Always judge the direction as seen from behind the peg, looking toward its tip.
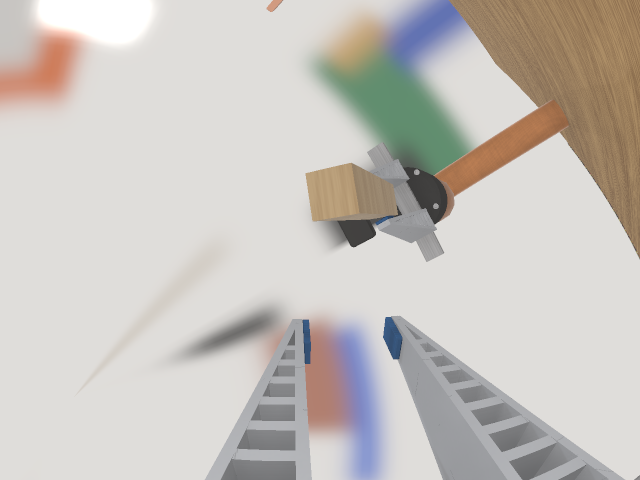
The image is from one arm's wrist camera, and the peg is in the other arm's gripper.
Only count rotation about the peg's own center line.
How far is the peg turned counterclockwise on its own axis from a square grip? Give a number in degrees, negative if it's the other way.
20
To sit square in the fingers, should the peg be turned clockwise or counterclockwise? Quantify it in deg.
Clockwise, 20°
